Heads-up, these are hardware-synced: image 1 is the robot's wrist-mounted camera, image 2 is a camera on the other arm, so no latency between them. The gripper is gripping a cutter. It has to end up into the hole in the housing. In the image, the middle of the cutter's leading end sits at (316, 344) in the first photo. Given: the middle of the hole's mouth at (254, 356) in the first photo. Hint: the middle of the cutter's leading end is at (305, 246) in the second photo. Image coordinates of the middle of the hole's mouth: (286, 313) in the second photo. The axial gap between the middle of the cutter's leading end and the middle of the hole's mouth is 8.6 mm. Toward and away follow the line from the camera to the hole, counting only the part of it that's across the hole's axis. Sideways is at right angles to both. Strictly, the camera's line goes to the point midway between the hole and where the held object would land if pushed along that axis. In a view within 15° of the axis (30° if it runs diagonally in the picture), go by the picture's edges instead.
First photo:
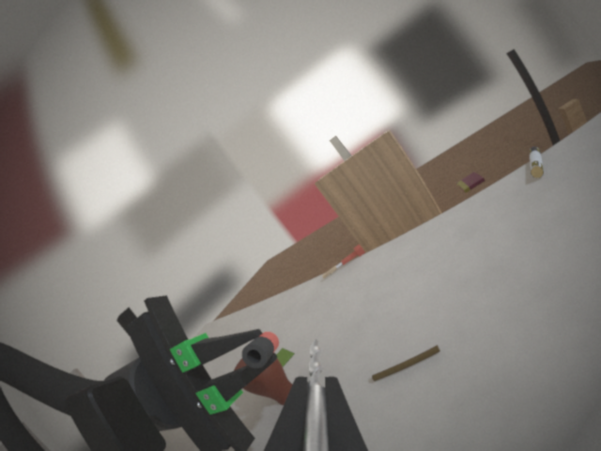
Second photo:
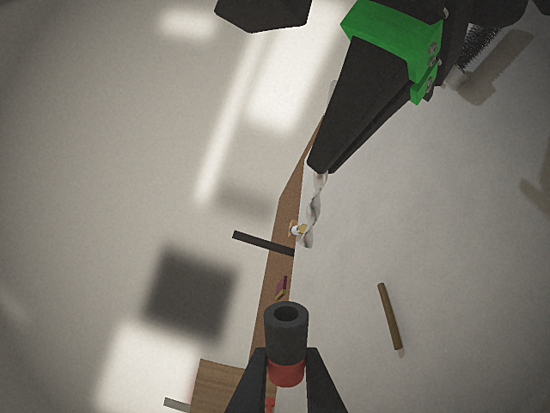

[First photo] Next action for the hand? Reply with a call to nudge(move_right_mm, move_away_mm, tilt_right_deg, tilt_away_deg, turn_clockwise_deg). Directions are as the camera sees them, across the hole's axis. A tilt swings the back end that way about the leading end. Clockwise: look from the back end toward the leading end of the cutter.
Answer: nudge(-21.7, 24.4, -7, -8, 0)
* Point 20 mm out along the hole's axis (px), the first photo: (240, 369)
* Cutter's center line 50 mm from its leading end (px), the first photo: (316, 420)
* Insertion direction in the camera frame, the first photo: [0.05, 0.21, 0.98]
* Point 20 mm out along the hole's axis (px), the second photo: (286, 252)
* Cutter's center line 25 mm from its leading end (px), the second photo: (318, 185)
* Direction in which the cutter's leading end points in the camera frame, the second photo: [-0.17, 0.95, 0.28]
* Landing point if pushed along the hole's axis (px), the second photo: (304, 264)
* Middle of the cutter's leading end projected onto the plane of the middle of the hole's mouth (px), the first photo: (317, 340)
